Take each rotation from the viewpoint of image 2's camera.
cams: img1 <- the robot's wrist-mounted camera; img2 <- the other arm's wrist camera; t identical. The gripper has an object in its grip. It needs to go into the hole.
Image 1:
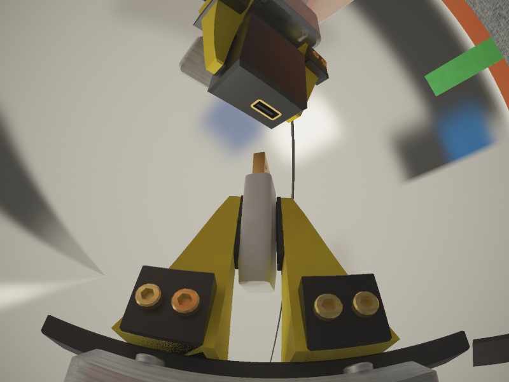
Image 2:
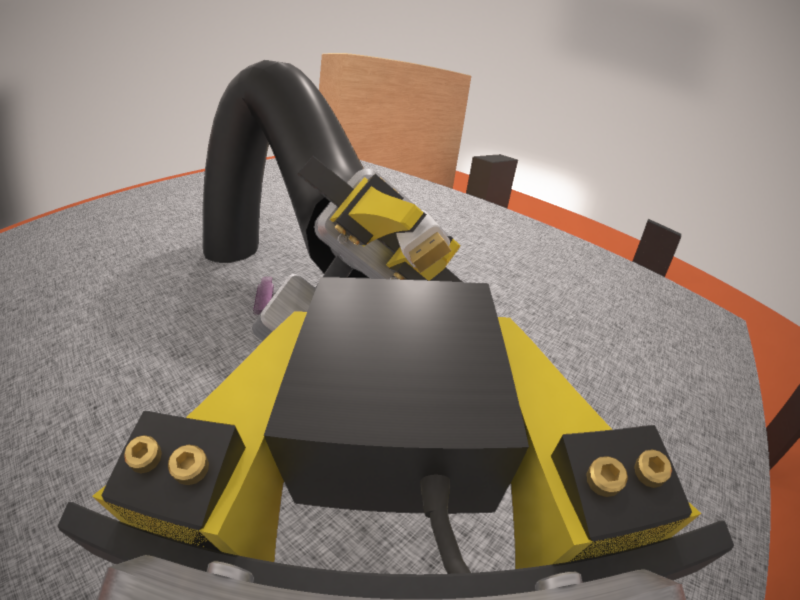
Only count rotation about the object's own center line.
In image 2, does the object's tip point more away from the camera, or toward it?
toward
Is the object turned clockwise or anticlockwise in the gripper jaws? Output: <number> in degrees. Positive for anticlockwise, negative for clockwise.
-12
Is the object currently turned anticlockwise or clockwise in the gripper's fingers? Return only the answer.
clockwise
